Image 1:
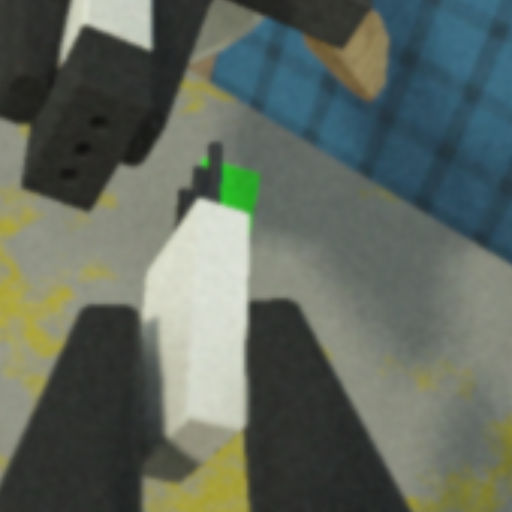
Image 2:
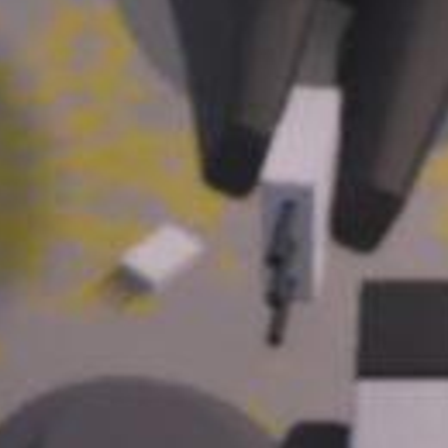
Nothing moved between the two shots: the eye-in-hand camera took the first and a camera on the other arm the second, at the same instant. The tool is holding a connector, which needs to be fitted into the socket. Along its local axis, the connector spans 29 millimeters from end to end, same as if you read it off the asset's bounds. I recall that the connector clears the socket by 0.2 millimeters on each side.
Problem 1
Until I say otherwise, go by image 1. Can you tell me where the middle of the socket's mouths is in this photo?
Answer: x=83, y=151
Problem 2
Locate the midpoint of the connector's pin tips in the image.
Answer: x=200, y=170
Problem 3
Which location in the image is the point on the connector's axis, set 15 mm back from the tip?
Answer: x=192, y=301
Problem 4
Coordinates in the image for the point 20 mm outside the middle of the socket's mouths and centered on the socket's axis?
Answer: x=71, y=311
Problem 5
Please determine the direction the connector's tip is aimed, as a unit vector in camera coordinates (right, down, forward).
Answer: [0.03, -0.62, 0.78]
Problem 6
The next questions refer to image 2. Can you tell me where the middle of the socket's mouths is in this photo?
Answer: x=413, y=350
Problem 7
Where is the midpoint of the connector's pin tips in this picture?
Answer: x=274, y=301
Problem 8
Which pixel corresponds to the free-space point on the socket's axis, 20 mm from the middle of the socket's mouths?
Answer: x=413, y=195
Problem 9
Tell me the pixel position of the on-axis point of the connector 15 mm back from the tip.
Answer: x=297, y=208
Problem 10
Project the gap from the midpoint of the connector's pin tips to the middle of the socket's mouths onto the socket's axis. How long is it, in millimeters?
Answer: 1.3 mm
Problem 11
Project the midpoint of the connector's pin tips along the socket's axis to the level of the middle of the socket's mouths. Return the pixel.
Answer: x=272, y=313
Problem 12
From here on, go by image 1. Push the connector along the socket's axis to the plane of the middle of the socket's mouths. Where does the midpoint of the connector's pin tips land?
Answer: x=199, y=161
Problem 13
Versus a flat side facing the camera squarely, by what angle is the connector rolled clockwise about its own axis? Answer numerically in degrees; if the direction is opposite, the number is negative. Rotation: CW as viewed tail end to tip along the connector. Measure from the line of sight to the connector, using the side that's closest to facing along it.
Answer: +22
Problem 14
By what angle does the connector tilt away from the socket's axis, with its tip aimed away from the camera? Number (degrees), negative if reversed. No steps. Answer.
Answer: -7
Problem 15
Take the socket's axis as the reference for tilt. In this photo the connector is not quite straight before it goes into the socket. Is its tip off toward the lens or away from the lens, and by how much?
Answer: Toward the lens, 7°
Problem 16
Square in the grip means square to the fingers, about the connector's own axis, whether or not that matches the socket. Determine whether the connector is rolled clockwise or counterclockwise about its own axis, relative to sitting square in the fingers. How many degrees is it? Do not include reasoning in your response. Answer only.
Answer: Clockwise, 25 degrees
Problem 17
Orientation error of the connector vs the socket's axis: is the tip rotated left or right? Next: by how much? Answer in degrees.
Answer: Right, 5 degrees
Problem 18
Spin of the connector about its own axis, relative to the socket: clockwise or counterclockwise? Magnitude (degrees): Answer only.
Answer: Counterclockwise, 3 degrees
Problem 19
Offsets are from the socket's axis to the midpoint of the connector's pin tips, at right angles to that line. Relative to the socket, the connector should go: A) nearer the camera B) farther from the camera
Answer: A
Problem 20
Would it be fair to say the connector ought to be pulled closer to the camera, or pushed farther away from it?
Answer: pulled
